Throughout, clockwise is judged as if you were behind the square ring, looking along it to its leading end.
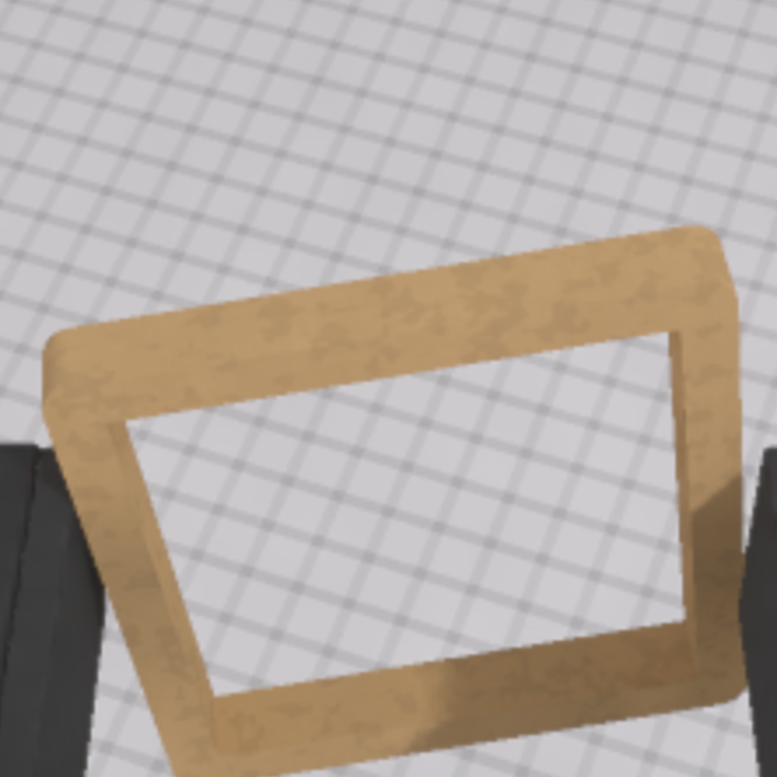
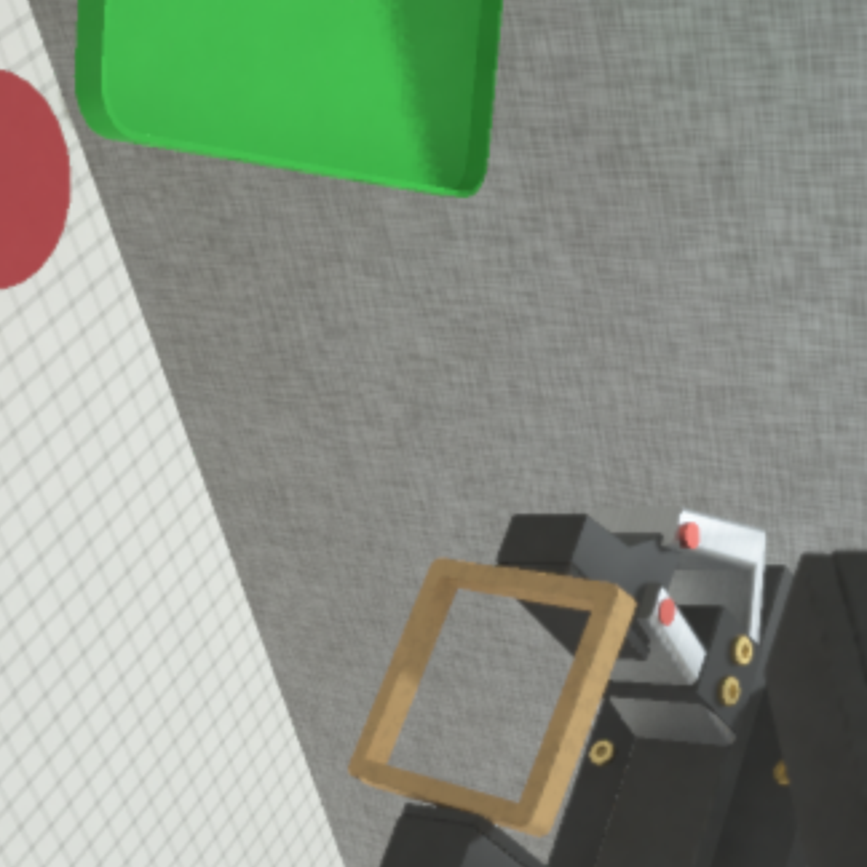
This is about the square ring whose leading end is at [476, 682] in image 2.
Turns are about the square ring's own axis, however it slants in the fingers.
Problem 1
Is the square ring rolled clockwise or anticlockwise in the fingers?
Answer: Anticlockwise

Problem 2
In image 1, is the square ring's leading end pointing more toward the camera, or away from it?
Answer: Away
